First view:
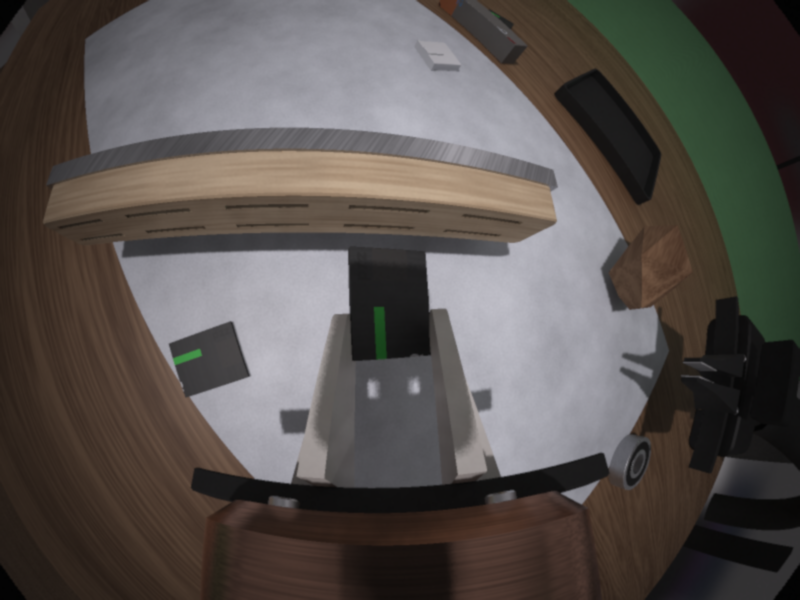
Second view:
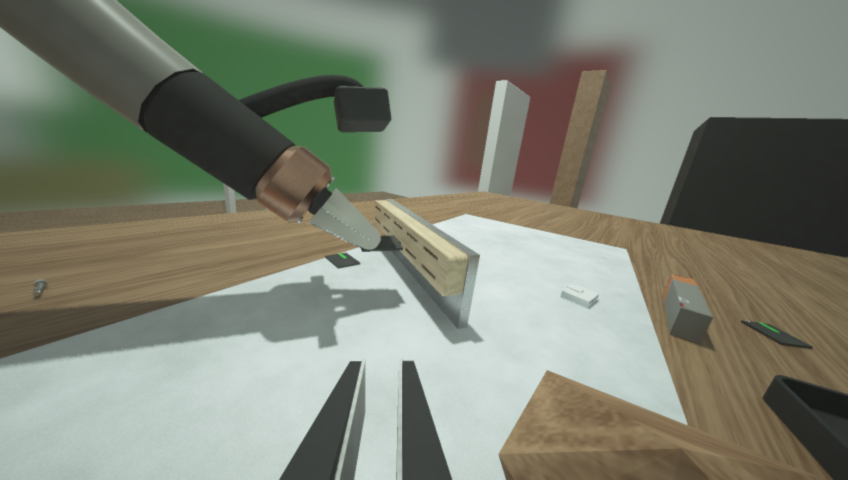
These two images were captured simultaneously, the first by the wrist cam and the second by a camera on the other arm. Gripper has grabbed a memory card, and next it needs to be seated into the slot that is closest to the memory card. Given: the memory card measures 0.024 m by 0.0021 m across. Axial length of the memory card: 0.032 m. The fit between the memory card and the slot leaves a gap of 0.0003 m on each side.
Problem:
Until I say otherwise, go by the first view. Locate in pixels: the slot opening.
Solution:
(390, 209)
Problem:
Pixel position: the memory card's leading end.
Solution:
(388, 249)
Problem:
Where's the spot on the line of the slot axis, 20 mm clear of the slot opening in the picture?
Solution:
(393, 274)
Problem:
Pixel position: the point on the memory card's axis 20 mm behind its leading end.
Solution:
(391, 316)
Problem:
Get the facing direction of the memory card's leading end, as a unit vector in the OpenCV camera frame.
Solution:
[-0.05, -0.99, 0.13]
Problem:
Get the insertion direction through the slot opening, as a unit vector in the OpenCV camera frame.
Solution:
[-0.05, -0.99, 0.13]
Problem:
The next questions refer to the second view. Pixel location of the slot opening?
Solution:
(411, 237)
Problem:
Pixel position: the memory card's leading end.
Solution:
(398, 242)
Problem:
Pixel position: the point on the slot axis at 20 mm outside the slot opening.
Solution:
(388, 237)
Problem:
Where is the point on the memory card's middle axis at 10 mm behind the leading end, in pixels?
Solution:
(386, 242)
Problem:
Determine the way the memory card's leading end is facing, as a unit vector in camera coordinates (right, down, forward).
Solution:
[0.91, -0.02, 0.41]
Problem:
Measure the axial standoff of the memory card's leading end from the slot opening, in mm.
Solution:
11
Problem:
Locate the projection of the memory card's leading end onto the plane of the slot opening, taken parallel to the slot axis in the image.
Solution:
(411, 242)
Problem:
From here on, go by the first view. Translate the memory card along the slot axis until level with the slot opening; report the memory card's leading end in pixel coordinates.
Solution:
(386, 214)
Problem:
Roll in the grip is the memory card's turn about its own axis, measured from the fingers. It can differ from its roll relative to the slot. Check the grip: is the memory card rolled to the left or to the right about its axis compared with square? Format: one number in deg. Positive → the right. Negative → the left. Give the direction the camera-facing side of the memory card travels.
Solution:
23.2
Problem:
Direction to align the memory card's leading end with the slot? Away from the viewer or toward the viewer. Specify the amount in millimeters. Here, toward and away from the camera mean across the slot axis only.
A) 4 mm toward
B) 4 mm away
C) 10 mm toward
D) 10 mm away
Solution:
A
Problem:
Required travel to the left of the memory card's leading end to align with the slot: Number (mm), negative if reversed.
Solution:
-1
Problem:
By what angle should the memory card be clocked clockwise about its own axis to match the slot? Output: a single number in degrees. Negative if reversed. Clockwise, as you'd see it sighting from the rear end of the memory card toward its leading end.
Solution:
-6.5
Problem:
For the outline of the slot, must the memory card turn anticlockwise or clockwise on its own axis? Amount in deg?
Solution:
6.5° anticlockwise
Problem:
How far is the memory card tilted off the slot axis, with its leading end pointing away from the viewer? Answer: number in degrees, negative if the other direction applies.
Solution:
0.0
